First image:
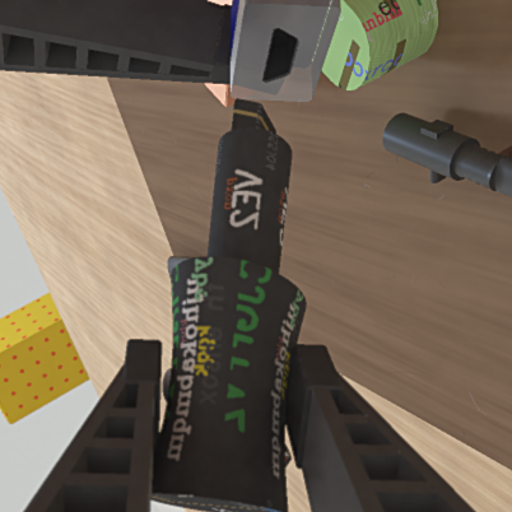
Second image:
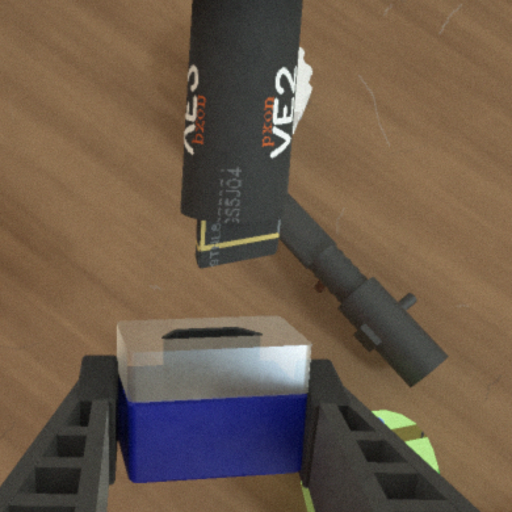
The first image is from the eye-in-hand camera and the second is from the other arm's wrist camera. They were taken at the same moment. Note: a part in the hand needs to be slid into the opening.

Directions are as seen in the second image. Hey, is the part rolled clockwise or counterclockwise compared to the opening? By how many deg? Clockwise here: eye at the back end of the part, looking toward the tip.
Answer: Counterclockwise, 27 deg
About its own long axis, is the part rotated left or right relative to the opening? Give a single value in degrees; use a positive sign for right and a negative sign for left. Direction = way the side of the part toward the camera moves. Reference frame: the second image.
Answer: 27
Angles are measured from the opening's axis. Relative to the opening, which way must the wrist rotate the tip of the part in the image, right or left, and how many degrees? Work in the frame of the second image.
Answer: Right, 2 degrees
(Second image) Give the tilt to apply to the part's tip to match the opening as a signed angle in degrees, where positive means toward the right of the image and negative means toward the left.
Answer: +2°
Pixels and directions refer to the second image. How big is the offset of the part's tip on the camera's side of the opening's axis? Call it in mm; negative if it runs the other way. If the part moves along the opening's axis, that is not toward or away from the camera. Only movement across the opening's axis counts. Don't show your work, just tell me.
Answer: 4
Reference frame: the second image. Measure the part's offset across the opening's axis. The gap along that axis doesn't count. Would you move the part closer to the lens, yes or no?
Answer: No
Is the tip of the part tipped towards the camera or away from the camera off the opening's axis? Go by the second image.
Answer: Away
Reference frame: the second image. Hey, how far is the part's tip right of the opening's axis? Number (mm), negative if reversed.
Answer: 3
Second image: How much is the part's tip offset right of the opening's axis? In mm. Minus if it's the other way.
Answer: 3
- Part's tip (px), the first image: [258, 119]
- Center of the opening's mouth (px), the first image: [281, 57]
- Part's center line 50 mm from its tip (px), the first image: [235, 342]
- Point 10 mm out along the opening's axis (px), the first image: [281, 98]
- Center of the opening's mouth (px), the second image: [209, 332]
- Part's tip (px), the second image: [230, 257]
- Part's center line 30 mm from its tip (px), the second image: [243, 59]
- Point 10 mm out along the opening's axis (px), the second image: [211, 276]
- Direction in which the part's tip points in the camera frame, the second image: [-0.02, 0.90, 0.44]
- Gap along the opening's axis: 14 mm
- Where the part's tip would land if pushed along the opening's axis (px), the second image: [227, 339]
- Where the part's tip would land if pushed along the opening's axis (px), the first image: [258, 62]
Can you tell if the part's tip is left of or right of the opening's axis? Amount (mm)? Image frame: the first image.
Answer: Left, 5 mm
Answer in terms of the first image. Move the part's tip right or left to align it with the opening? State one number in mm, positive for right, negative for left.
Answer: 5
